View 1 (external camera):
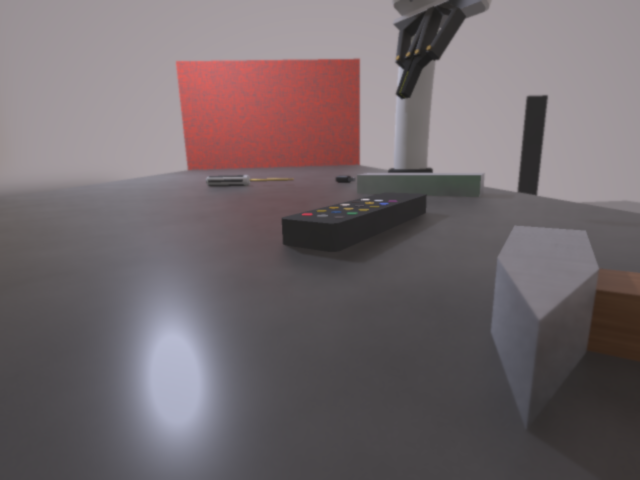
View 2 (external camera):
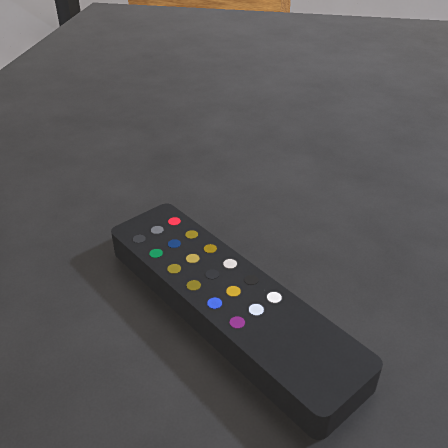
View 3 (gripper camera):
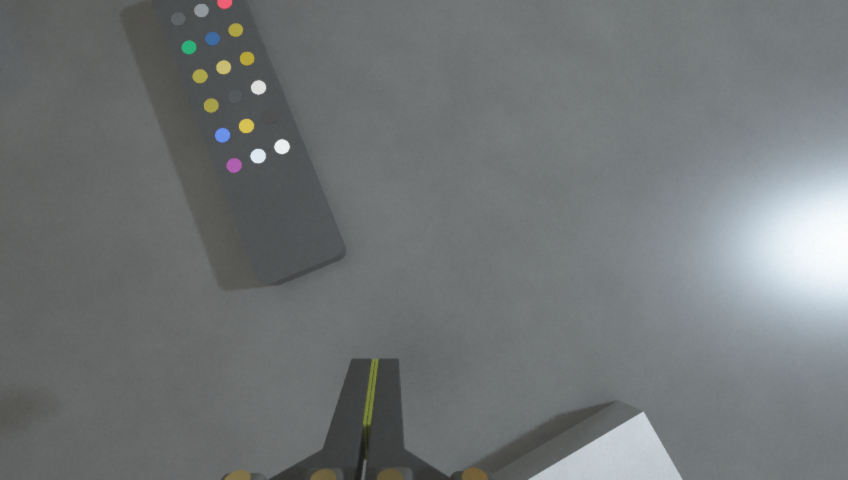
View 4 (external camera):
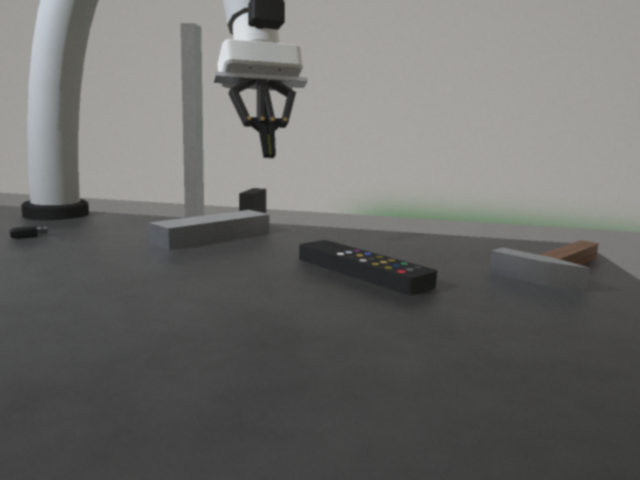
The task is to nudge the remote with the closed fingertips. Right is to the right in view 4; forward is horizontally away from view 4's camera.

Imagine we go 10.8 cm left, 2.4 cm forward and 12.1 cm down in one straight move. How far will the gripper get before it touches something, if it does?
About 11.6 cm
